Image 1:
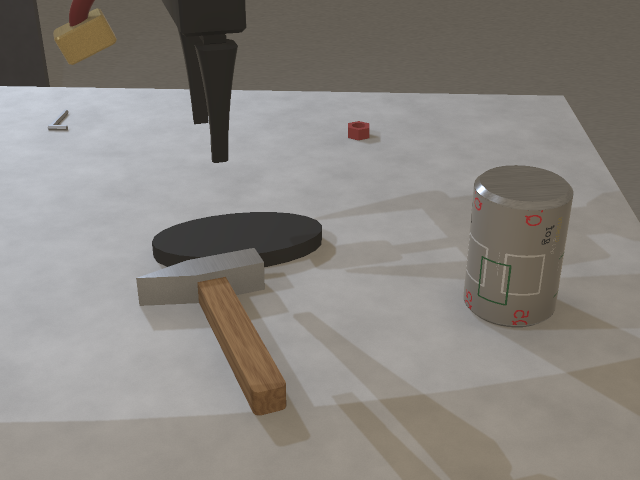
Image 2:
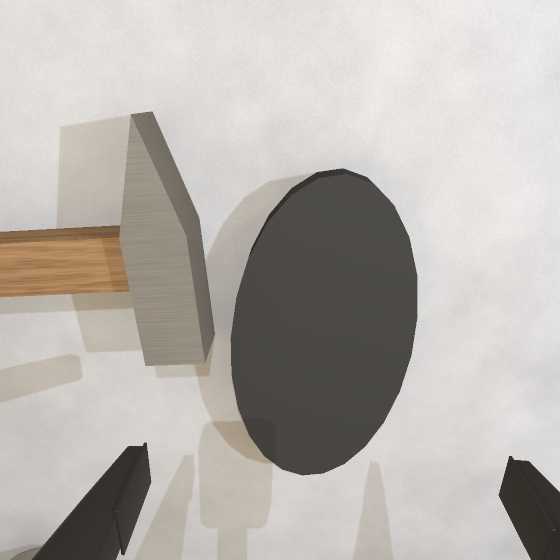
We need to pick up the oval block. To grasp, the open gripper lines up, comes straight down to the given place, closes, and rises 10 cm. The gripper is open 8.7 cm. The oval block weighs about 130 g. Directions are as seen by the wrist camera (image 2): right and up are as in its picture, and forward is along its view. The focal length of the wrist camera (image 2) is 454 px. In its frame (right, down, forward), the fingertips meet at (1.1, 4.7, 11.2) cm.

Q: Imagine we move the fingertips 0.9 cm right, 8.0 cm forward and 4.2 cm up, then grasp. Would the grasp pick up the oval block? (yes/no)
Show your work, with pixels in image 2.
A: Open fingertips: (224, 287) and (431, 293)
Their height above the table: 1.9 cm
Way in: clear.
Between the pads: nothing. They close 0.4 cm short of it.
Answer: no

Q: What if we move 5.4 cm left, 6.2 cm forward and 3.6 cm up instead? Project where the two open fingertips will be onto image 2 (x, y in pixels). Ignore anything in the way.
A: (54, 304) and (281, 311)

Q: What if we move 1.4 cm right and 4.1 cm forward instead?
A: (226, 413) and (486, 423)

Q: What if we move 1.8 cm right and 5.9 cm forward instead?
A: (240, 399) and (472, 407)
